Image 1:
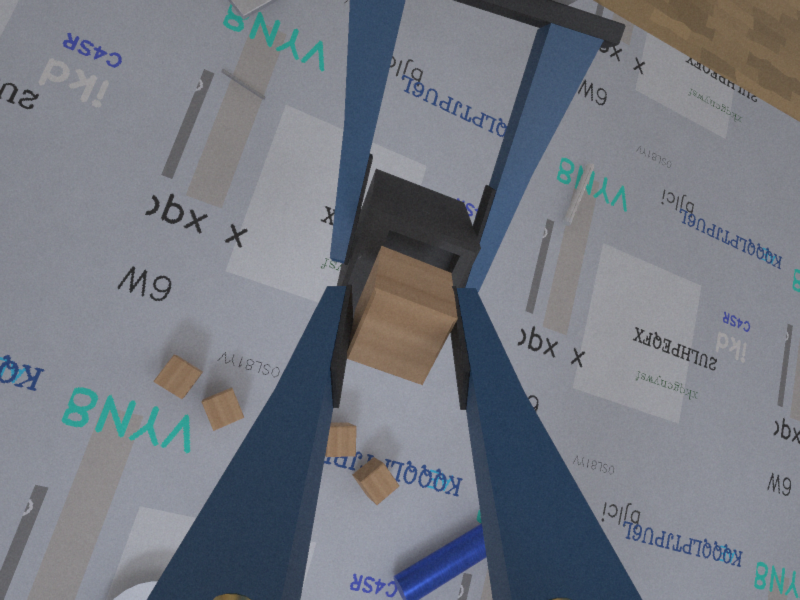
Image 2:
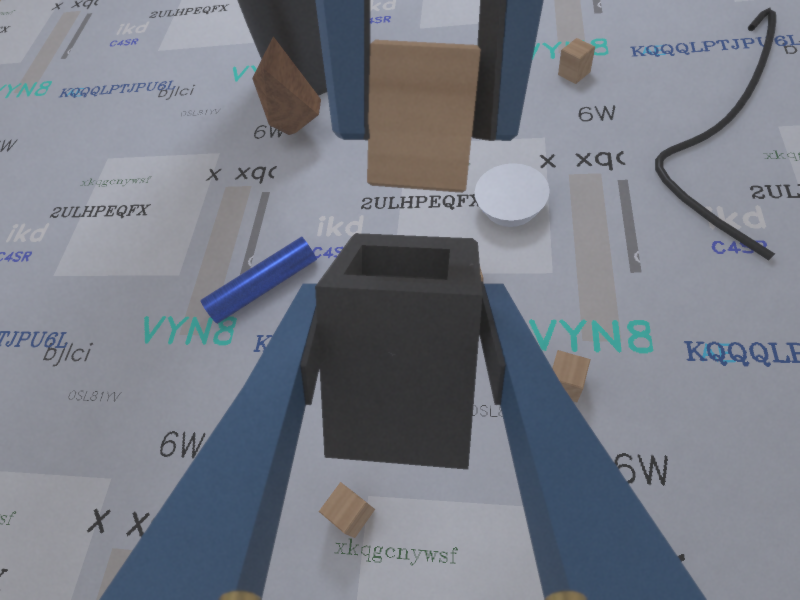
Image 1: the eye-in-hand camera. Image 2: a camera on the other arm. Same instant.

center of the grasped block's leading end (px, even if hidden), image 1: (402, 289)
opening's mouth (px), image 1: (411, 275)
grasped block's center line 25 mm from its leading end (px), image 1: (399, 335)
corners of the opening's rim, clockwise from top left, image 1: (389, 230), (460, 255), (431, 316), (364, 294)
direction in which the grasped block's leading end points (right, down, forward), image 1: [0.03, -0.47, 0.88]
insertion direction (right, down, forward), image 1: [-0.01, -0.48, 0.88]
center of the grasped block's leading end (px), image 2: (420, 181)
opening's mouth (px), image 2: (400, 260)
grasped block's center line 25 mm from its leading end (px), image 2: (428, 58)
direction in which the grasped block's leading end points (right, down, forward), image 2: [-0.05, 0.92, 0.40]
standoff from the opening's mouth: 20 mm
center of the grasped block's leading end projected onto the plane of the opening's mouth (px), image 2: (418, 266)
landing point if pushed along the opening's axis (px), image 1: (401, 261)
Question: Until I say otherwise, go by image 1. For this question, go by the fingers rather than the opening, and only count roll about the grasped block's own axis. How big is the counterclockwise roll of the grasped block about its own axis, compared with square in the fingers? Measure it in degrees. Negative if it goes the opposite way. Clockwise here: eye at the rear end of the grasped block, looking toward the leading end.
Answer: -21.4
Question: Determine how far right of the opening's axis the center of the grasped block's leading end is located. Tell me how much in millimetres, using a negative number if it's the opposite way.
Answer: -3
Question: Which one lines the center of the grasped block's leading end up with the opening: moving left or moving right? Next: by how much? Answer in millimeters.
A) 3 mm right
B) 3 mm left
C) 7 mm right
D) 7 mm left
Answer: A
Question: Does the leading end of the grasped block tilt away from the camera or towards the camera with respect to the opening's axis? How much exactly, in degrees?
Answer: away, 0.9°
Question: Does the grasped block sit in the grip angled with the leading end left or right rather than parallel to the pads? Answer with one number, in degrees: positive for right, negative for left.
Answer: 1.2
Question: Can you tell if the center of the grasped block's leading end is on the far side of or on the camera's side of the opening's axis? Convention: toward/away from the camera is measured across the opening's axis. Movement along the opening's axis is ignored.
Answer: camera's side
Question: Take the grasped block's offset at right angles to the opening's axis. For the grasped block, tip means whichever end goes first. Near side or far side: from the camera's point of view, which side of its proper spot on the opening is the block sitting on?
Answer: Near side
